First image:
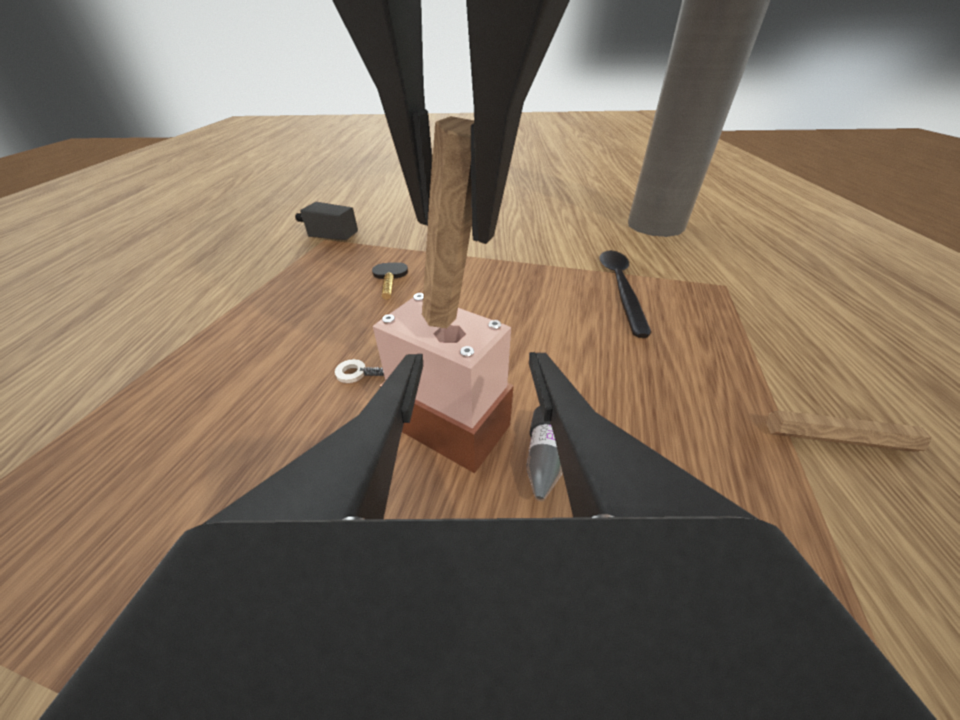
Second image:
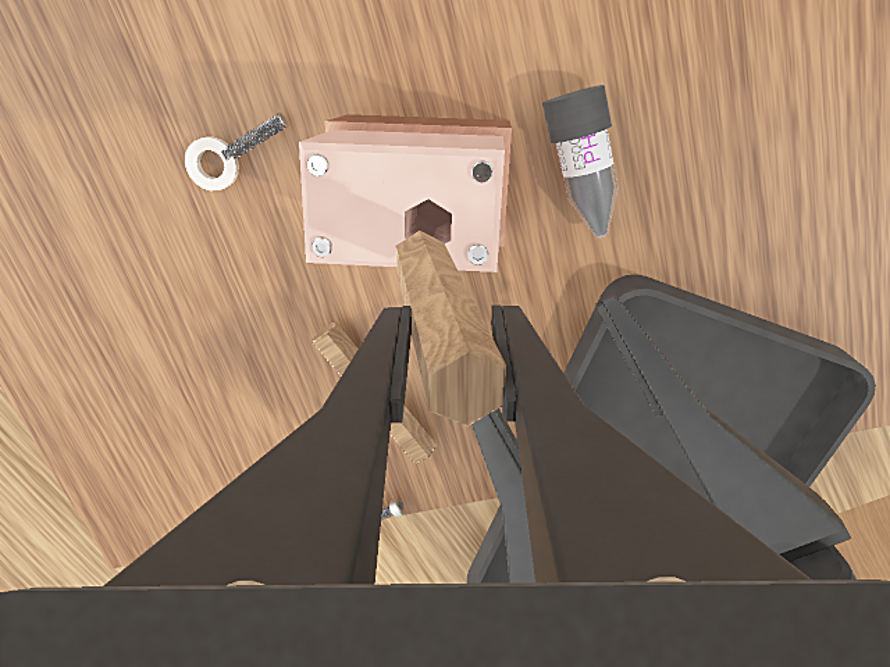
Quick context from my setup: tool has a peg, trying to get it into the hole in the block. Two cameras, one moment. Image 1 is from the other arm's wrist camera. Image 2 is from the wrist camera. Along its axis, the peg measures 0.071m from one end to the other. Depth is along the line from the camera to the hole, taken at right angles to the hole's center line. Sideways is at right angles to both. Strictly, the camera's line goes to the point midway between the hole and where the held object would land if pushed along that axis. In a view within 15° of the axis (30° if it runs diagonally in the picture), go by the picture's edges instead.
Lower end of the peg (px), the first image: (438, 317)
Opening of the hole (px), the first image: (449, 333)
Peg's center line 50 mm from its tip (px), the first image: (452, 200)
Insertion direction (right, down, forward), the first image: [0.01, 0.74, 0.67]
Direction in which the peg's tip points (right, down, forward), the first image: [-0.15, 0.63, 0.76]
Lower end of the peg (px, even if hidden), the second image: (420, 257)
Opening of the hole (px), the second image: (427, 226)
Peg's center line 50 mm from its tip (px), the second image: (448, 336)
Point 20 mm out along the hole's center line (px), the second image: (419, 244)
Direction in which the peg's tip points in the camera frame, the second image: [-0.14, -0.41, 0.90]
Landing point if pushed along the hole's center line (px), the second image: (424, 245)
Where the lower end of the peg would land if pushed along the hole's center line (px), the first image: (440, 339)

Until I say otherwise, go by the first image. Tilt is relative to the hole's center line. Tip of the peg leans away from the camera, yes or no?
Yes

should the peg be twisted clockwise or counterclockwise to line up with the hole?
clockwise

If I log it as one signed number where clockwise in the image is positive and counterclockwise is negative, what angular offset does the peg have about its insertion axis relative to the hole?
-3°

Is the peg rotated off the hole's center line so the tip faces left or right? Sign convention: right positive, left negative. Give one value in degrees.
-9

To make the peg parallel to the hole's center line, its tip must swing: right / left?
Right

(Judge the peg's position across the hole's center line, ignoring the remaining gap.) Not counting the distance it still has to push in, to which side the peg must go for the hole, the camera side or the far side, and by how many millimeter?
To the far side, 3.8 mm.

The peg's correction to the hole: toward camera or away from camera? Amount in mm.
Away from camera, 3.8 mm.
